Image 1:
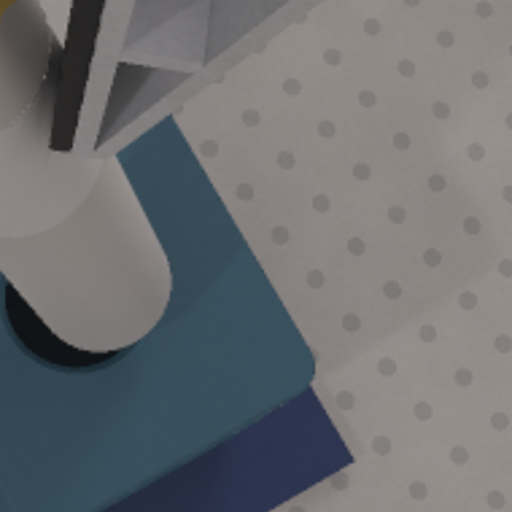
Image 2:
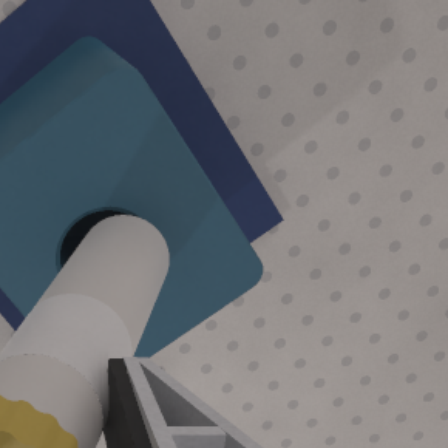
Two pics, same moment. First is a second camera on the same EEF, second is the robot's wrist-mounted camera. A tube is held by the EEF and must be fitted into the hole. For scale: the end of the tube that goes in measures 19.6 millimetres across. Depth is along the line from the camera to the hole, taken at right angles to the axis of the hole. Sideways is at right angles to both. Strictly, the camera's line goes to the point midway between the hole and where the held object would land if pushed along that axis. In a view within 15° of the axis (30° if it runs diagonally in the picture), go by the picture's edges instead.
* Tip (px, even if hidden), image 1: (104, 287)
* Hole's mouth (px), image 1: (75, 297)
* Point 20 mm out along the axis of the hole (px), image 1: (95, 261)
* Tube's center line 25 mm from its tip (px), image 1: (65, 227)
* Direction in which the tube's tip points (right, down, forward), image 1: [0.22, 0.24, 0.94]
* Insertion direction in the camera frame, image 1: [-0.13, 0.18, 0.97]
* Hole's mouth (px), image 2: (105, 256)
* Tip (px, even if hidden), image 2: (125, 257)
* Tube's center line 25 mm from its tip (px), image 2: (102, 298)
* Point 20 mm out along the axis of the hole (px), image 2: (121, 289)
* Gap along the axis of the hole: 4.2 mm
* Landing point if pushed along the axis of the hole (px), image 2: (121, 251)
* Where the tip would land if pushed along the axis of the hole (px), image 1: (100, 294)

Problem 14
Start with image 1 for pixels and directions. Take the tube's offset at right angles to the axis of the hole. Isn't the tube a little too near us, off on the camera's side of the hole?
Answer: No

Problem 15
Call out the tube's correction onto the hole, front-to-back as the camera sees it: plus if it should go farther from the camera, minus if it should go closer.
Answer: -2.3 mm

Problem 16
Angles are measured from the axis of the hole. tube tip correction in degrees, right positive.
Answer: -19

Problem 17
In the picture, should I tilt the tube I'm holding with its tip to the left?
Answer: Yes

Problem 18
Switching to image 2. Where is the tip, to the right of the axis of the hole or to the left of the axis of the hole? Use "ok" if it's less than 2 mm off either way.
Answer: Right

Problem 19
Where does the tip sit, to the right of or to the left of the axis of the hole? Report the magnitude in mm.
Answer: 3.7 mm right
